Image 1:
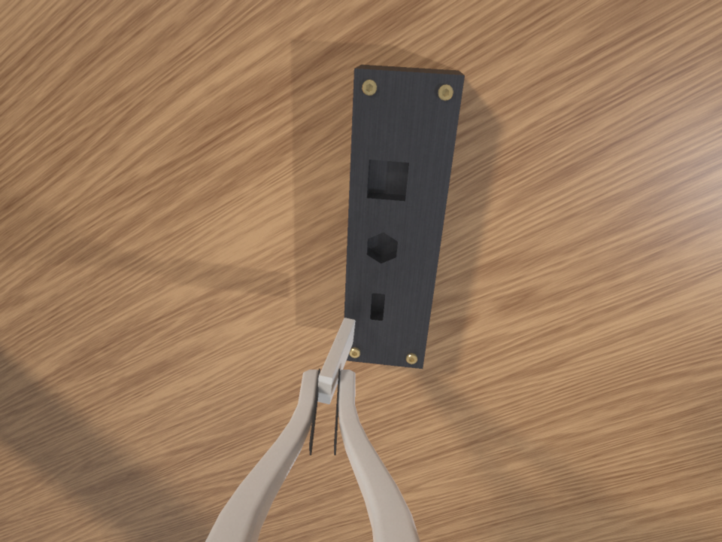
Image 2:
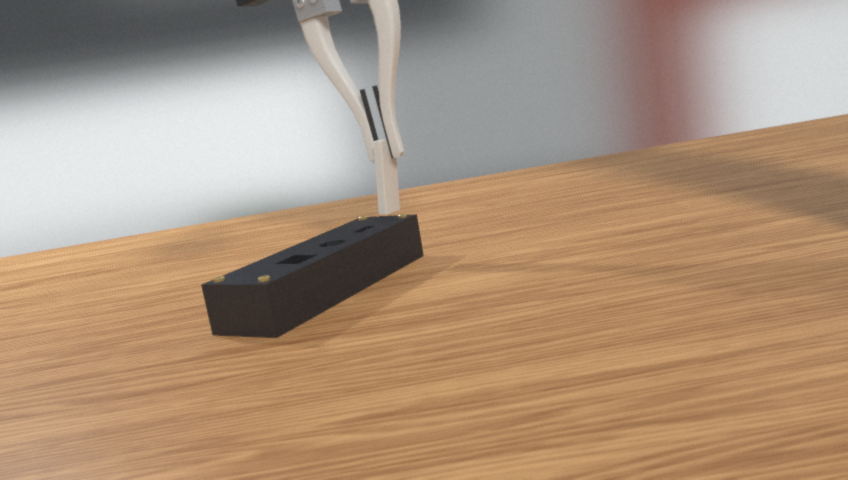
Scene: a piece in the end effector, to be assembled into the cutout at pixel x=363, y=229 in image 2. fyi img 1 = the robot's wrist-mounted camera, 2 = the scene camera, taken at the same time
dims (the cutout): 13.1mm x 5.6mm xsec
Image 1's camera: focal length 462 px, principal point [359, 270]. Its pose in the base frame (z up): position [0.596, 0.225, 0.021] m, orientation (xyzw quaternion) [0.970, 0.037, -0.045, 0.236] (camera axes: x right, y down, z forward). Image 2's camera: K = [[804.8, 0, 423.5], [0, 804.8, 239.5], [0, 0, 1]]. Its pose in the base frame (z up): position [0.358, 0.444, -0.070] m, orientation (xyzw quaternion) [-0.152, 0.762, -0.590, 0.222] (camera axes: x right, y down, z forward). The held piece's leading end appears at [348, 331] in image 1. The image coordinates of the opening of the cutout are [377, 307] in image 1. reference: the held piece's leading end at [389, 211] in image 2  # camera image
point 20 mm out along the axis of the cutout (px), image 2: [356, 190]
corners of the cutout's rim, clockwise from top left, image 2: [351, 232], [366, 226], [375, 225], [360, 232]

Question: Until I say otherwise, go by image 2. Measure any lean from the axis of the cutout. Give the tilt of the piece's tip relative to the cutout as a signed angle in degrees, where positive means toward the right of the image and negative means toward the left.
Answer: -6°

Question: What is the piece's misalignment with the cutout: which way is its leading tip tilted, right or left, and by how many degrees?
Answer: Left, 6 degrees

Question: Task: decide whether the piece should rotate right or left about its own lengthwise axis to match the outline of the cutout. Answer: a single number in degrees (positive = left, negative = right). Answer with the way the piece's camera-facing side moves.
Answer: -3
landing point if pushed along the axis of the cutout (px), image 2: [391, 223]
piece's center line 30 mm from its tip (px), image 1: [329, 378]

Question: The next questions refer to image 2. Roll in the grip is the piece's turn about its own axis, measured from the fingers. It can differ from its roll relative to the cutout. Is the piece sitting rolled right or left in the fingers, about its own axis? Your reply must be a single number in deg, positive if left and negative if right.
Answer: 6
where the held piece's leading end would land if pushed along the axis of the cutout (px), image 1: [350, 322]

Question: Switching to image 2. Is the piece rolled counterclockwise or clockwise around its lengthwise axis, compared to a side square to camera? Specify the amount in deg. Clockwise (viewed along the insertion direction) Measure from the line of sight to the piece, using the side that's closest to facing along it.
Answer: clockwise, 36 degrees
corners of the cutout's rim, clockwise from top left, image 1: [371, 292], [385, 294], [383, 320], [369, 319]
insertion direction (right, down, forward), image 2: [0.16, 0.97, 0.21]

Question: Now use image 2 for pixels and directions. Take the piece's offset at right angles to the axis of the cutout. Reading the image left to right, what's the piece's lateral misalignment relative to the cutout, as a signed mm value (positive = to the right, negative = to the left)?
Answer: +14 mm

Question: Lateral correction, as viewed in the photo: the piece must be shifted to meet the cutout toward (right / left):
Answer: Left
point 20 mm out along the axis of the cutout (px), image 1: [373, 334]

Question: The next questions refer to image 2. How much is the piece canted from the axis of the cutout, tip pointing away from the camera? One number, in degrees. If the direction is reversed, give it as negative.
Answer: 3

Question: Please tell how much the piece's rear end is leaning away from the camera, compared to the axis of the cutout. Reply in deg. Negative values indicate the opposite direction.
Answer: -3

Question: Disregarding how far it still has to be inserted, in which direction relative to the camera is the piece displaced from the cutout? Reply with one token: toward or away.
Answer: away

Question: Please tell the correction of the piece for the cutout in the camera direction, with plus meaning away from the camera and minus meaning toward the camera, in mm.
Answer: -1 mm

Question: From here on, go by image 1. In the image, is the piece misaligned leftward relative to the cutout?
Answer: Yes
